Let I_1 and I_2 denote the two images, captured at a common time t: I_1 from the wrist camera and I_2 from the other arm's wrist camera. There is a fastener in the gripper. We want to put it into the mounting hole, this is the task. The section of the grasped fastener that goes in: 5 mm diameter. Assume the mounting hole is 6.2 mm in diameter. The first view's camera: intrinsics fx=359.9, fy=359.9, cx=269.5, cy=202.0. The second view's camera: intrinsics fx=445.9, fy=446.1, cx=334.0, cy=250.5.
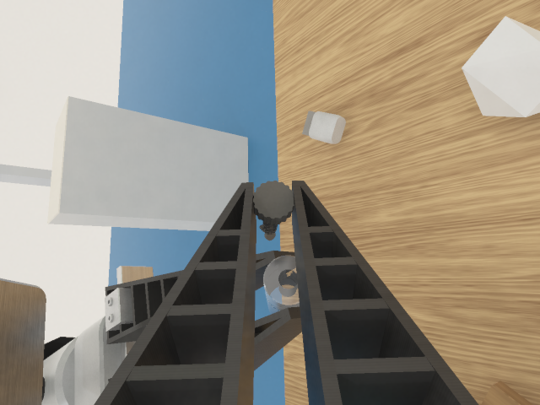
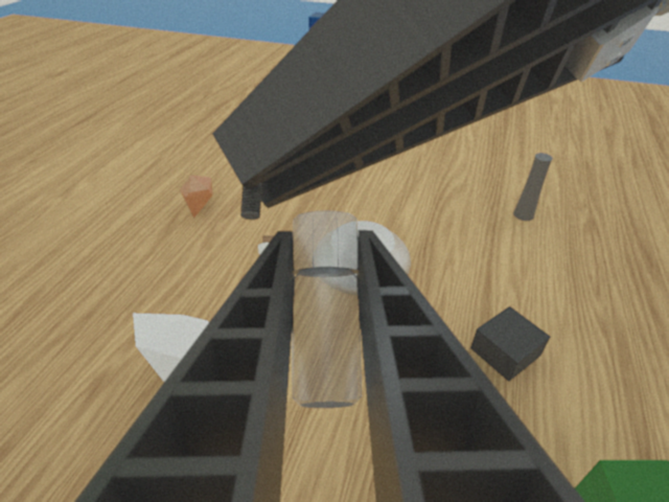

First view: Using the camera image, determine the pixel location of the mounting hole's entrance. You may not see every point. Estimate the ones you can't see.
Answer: (288, 279)

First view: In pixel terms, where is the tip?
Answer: (269, 228)

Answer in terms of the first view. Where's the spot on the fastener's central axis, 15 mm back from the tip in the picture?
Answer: (272, 209)

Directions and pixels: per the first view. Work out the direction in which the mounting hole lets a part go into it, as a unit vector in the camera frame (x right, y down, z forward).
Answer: [0.03, 0.44, 0.90]

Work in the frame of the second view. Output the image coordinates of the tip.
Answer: (250, 216)

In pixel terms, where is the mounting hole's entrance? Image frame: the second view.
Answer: (325, 219)

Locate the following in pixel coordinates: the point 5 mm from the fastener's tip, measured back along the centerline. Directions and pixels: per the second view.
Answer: (251, 197)

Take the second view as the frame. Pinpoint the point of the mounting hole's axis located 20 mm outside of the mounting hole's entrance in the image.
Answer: (324, 143)

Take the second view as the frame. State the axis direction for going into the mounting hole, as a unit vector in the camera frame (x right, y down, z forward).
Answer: [0.01, 0.98, -0.21]

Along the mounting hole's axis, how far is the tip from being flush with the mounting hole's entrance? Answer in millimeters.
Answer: 0 mm

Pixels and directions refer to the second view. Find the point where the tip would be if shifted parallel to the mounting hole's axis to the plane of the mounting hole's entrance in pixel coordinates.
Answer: (250, 218)

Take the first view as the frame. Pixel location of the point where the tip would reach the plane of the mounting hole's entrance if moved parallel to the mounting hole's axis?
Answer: (269, 228)

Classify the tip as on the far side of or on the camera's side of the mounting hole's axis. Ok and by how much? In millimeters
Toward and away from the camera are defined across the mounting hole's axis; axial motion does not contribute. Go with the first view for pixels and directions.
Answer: 17 mm to the far side

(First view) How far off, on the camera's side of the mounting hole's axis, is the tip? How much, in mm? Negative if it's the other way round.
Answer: -17

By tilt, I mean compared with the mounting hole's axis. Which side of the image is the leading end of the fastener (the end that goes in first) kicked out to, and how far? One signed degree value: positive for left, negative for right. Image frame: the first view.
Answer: 5.1°

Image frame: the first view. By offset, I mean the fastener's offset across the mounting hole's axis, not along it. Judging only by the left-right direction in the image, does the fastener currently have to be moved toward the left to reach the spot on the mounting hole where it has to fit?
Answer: No

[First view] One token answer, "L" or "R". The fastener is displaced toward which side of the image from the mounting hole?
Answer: L

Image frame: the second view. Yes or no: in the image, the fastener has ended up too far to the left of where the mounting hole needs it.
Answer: Yes

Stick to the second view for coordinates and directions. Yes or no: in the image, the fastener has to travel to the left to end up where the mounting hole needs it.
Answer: No
